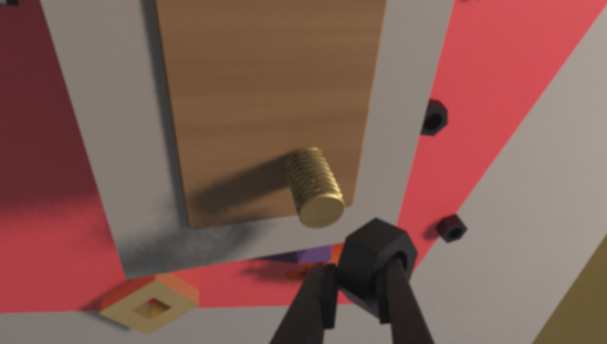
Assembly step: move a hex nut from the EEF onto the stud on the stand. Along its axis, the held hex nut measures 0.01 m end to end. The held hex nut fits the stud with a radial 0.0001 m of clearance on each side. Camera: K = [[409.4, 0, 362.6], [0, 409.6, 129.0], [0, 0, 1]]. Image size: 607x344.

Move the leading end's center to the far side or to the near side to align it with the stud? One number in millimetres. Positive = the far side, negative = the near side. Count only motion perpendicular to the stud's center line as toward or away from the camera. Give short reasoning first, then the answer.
Leading end at (361,257), stud at (322,212)
Gap along the axis ≈ 5.4 mm
Pushed straight on, it lands at (355,241)
Its miss has a component of 38.9 px to the far side
Scale that way ≈ 2.49 px/mm
Offset = 38.9 / 2.49 = 15.6 mm
Final answer: -15.6

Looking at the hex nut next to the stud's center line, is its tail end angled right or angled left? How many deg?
right, 33°

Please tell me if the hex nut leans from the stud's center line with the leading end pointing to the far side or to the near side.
far side

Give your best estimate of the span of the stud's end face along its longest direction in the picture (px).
48 px

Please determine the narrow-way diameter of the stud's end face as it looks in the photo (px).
32 px

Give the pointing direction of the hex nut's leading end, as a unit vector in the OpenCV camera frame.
[-0.76, -0.21, 0.62]
